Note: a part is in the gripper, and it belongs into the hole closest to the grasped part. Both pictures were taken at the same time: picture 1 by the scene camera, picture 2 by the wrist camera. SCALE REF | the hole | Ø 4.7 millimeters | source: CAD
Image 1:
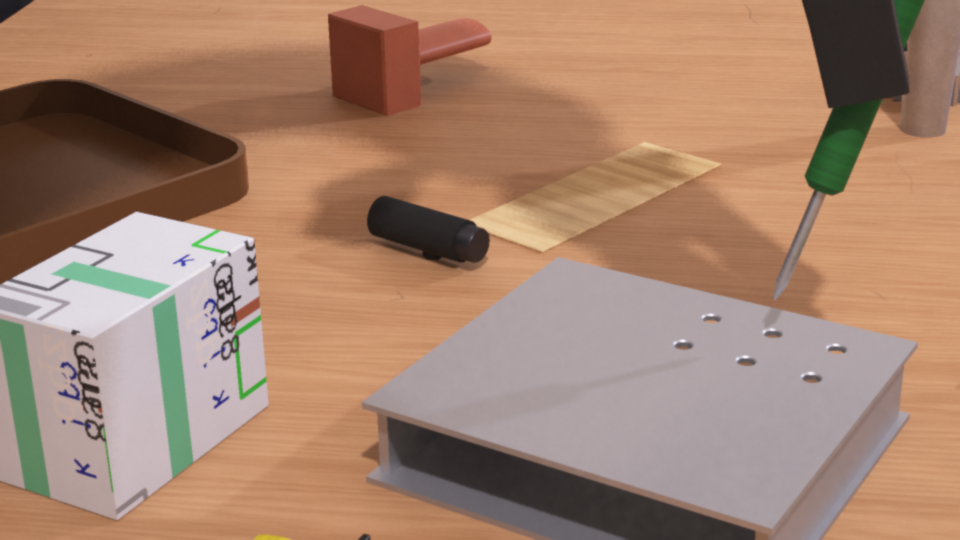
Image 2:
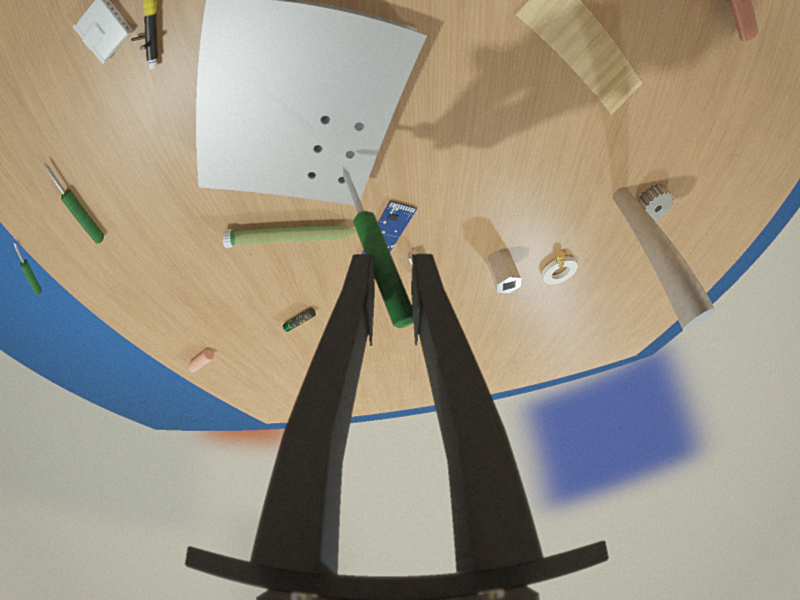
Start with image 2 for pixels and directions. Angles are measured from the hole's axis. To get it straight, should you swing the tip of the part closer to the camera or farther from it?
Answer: farther

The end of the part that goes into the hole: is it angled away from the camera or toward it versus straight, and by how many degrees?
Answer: Toward the camera, 18°

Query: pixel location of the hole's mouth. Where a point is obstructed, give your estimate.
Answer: (350, 154)

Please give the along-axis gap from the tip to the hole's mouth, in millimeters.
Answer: 12 mm

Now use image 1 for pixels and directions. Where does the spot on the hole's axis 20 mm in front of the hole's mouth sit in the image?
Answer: (777, 265)

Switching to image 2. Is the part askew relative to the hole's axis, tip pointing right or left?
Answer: left

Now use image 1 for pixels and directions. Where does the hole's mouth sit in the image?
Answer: (772, 333)

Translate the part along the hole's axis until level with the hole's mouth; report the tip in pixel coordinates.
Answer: (772, 339)

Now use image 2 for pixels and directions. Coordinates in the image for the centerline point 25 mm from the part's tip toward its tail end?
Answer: (358, 204)

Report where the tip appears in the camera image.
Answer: (343, 166)

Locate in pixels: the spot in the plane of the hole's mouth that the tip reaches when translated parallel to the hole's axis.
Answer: (343, 155)

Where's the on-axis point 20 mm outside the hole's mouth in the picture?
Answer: (351, 175)

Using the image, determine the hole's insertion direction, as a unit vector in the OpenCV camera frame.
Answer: [-0.14, -0.83, 0.54]

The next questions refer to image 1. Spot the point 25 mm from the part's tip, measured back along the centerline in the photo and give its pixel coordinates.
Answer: (811, 211)

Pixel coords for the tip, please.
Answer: (774, 299)

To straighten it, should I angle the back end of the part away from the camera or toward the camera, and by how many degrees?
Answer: Toward the camera, 15 degrees

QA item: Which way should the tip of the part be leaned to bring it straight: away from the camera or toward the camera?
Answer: The tip should be leaned 15° away from the camera.

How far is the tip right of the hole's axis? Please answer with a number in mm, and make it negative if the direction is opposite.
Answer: 0
